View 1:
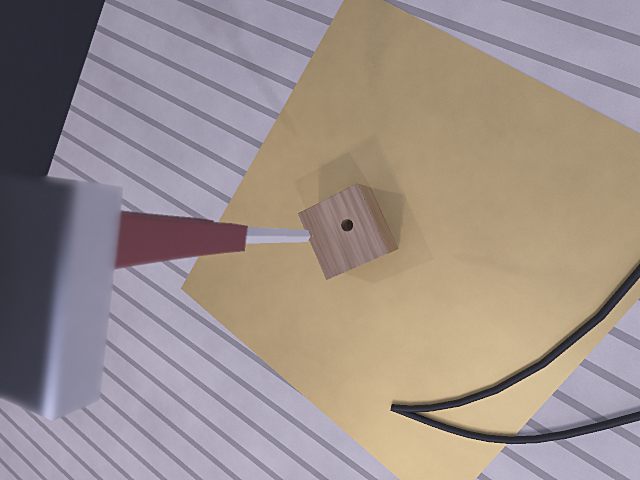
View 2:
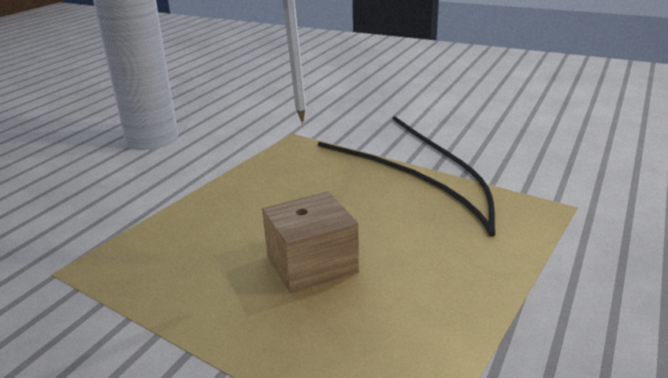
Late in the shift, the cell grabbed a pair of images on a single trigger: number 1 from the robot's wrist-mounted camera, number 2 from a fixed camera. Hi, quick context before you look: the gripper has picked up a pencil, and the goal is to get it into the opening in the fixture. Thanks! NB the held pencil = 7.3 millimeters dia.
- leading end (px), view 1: (312, 235)
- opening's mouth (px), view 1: (347, 225)
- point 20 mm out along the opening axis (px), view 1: (338, 225)
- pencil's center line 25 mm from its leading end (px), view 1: (293, 235)
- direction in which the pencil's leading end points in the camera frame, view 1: [0.35, 0.00, 0.94]
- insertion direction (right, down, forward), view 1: [0.34, -0.05, 0.94]
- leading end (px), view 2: (302, 124)
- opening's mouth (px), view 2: (301, 212)
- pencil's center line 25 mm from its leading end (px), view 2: (298, 89)
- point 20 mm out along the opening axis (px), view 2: (300, 187)
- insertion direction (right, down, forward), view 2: [0.03, 0.87, 0.50]
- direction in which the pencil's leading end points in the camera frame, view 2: [0.08, 0.86, 0.51]
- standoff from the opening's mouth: 67.8 mm
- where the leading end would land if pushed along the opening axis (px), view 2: (308, 212)
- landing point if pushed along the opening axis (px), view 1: (346, 231)

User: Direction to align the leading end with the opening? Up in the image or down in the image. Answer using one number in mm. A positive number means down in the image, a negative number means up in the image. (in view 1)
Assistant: -4.7

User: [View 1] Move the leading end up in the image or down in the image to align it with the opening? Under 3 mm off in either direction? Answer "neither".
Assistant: up

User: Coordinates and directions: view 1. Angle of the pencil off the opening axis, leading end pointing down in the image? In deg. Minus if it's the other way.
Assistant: +3

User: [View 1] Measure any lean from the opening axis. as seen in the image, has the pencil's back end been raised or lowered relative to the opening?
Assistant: it's been raised.

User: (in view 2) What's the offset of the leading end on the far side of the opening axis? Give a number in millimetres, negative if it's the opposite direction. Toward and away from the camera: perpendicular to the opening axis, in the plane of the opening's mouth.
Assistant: -0.8
